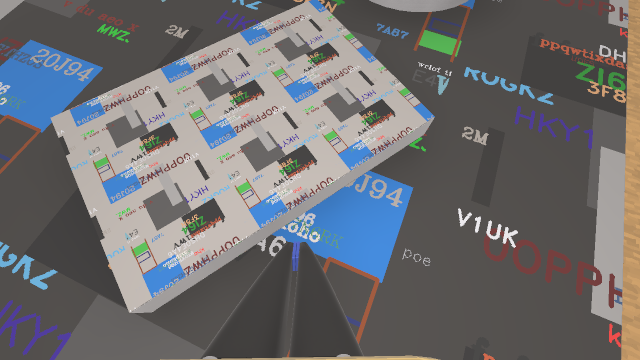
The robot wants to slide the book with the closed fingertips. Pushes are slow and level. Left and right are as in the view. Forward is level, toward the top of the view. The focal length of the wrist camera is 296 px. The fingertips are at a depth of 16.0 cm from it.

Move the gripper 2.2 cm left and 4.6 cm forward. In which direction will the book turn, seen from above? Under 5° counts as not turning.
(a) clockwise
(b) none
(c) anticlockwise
b
